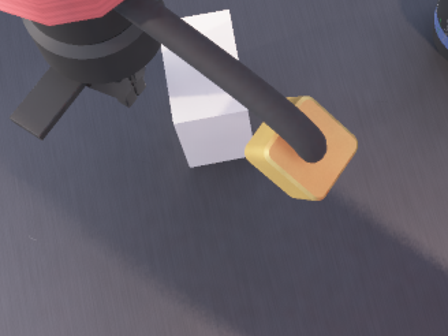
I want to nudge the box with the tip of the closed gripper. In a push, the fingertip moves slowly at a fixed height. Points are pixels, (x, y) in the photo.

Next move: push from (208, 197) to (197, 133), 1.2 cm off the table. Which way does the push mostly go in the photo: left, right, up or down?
up

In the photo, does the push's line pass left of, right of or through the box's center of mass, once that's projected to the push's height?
Left of it

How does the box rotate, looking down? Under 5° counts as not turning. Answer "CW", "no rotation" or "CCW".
CW
